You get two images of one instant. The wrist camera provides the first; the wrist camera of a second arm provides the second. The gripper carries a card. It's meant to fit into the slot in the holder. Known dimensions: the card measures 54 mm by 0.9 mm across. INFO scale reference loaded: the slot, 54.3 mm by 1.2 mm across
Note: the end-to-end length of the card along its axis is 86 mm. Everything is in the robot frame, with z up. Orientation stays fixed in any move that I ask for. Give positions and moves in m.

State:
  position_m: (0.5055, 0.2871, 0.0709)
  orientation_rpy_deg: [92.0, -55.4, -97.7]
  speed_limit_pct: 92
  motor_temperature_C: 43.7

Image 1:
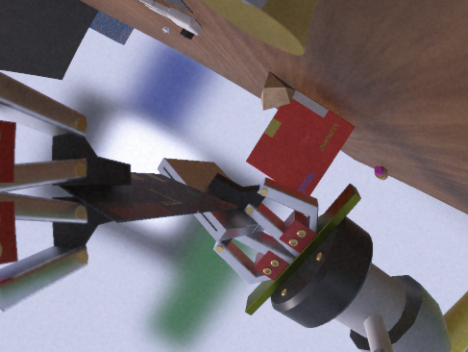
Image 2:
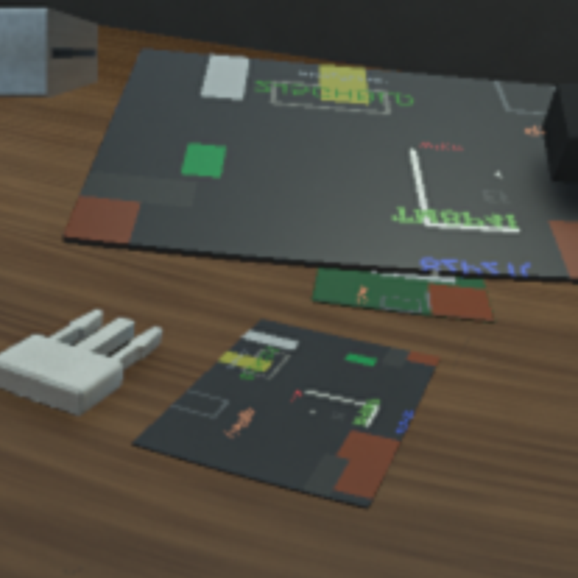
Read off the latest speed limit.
92%

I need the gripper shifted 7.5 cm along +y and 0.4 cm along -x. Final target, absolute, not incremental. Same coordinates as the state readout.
(0.5015, 0.3621, 0.0709)
